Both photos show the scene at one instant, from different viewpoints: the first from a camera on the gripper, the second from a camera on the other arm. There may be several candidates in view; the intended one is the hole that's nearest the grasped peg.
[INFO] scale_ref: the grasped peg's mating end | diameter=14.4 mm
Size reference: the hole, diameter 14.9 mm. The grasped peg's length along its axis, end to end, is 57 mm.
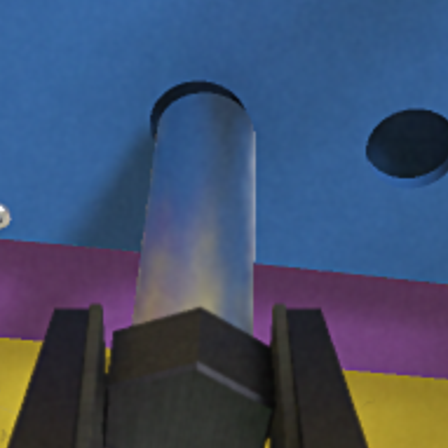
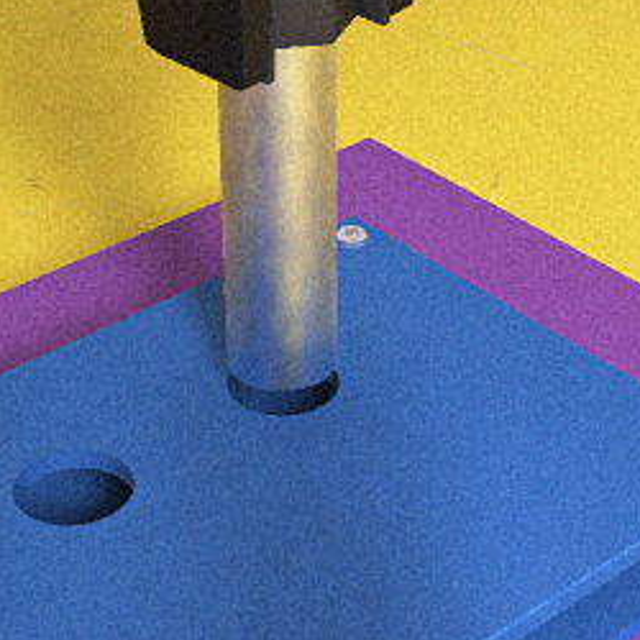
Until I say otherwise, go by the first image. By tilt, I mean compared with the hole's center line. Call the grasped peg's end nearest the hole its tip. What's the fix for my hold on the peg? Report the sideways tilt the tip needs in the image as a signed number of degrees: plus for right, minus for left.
-2°

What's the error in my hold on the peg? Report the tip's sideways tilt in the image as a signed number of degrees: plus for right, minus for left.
2°

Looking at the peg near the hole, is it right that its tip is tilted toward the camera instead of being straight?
Yes

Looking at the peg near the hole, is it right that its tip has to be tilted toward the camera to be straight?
No

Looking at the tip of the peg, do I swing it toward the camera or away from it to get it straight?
Away

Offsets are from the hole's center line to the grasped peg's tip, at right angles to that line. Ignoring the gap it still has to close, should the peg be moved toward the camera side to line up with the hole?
No

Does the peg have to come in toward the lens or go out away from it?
out

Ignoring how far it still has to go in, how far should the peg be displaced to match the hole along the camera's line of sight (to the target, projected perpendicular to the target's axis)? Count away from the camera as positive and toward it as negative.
+0.9 mm

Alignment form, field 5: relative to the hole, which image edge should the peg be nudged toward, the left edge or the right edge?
Left edge
